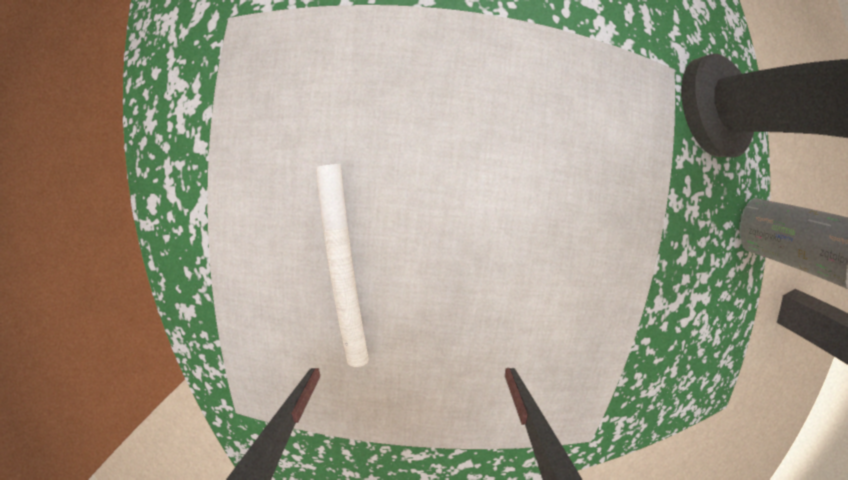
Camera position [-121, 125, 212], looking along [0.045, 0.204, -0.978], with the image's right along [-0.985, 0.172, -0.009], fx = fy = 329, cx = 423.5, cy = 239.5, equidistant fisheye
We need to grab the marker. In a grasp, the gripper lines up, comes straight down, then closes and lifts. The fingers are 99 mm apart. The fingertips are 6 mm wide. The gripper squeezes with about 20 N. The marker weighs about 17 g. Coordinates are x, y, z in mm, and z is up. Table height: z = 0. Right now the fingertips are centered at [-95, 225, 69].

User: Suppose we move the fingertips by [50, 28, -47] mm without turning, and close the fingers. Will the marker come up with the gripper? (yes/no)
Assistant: no
